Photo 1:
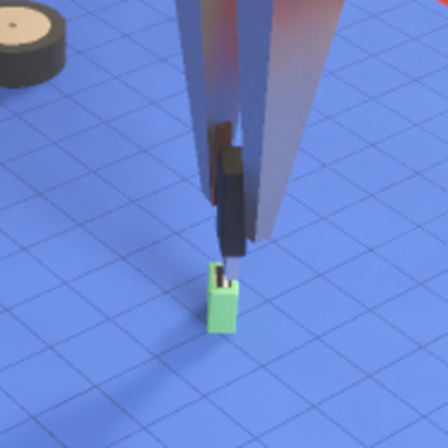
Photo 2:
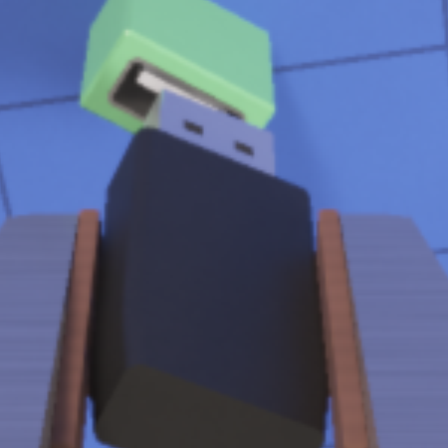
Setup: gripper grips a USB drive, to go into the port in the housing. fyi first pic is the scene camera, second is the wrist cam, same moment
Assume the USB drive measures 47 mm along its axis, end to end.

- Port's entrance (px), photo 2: (177, 108)
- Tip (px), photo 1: (229, 270)
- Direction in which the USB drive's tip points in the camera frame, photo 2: [0.00, -0.48, 0.88]
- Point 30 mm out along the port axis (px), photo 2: (171, 266)
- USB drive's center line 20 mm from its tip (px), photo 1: (231, 224)
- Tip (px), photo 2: (208, 127)
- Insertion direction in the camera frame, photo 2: [0.00, -0.45, 0.89]
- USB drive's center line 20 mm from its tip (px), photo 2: (208, 238)
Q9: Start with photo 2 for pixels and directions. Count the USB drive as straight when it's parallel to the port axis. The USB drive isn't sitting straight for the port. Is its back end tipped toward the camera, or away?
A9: Away
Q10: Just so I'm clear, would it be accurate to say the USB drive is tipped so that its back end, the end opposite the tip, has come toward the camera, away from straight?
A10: No
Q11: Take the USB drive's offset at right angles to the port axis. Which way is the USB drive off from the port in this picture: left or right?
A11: right
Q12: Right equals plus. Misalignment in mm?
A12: 3 mm
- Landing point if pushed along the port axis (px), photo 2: (208, 105)
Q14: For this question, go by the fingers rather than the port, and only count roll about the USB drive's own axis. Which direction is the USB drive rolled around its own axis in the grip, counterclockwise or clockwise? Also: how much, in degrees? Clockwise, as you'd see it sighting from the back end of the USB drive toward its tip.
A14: 25° clockwise
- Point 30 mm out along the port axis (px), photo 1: (228, 207)
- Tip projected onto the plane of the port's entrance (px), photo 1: (229, 281)
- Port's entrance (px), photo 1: (223, 277)
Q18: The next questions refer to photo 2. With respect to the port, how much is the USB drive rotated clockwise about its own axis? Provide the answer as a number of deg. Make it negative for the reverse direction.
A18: -5
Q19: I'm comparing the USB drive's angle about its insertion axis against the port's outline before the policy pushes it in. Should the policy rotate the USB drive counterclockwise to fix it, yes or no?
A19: No.
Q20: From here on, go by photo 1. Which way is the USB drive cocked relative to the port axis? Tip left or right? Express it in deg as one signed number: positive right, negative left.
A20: 1
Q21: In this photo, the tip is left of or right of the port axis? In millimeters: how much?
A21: 2 mm right
